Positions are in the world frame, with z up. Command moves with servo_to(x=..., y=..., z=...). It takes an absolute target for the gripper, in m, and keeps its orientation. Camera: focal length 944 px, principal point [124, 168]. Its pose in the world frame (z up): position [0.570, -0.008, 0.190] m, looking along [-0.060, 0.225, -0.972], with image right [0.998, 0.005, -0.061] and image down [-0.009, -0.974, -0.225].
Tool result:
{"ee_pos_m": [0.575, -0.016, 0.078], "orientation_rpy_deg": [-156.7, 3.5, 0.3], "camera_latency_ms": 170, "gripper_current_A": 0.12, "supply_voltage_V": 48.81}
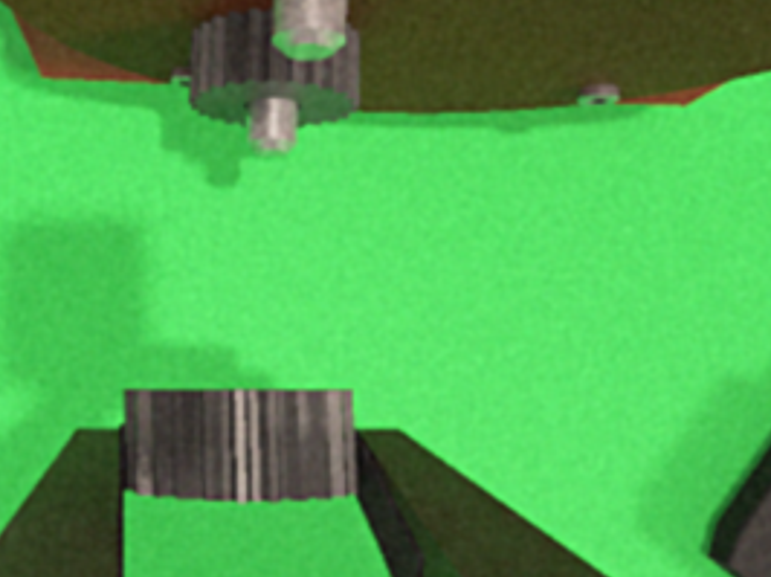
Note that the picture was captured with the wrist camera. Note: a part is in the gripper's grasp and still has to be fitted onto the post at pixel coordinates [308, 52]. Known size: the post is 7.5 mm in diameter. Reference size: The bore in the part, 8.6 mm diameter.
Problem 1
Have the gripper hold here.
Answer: servo_to(x=0.575, y=-0.016, z=0.078)
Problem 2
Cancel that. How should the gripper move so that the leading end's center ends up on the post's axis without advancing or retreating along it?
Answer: servo_to(x=0.580, y=-0.016, z=0.093)
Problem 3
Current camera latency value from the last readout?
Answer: 170 ms
